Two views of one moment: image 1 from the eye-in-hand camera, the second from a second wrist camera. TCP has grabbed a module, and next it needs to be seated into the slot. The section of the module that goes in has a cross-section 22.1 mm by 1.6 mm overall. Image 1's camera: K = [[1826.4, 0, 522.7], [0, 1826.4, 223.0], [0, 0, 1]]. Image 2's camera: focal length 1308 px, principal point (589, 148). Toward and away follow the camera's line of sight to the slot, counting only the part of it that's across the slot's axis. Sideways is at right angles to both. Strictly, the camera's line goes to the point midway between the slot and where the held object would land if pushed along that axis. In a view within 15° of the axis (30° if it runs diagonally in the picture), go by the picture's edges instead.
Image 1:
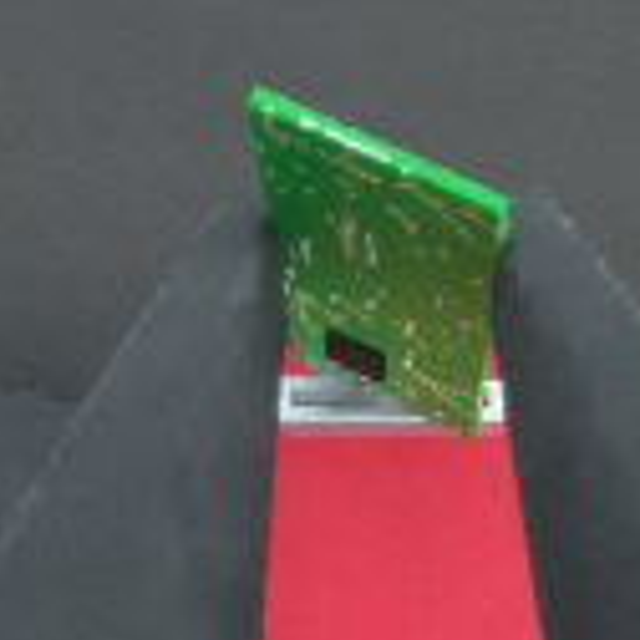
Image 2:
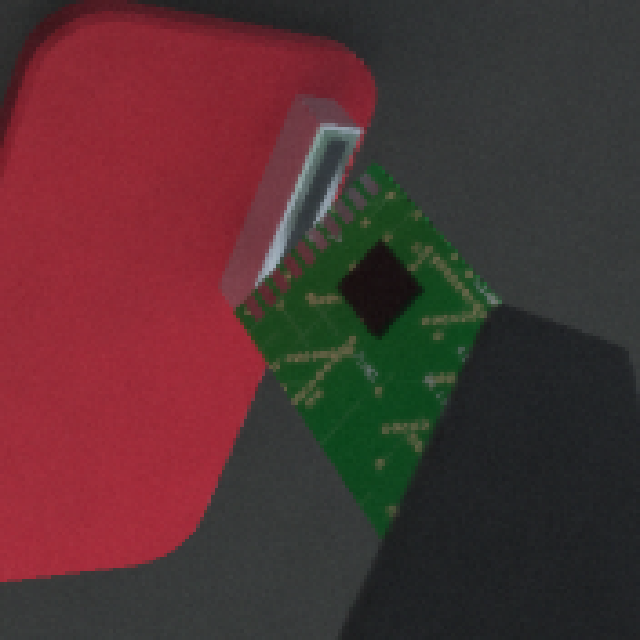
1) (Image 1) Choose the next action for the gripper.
Turn the module 25° counterclockwise, as seen from its tail end. Then guide it straight in.
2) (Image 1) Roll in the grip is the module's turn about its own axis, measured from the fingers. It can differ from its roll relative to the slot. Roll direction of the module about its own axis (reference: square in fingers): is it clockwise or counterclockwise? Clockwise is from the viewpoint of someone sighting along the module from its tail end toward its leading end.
Clockwise
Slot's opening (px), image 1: (389, 398)
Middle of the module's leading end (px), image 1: (388, 395)
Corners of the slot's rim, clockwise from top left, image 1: (289, 387), (489, 389), (489, 408), (288, 407)
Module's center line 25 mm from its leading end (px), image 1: (385, 325)
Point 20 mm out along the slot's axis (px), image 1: (387, 344)
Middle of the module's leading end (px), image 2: (307, 238)
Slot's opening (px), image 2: (302, 229)
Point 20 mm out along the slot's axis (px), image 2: (385, 338)
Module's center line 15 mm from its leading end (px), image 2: (369, 319)
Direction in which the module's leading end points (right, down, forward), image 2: [-0.56, -0.50, 0.66]
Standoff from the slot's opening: 2 mm
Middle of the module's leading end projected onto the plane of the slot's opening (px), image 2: (300, 228)
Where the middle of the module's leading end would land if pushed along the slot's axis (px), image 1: (389, 399)
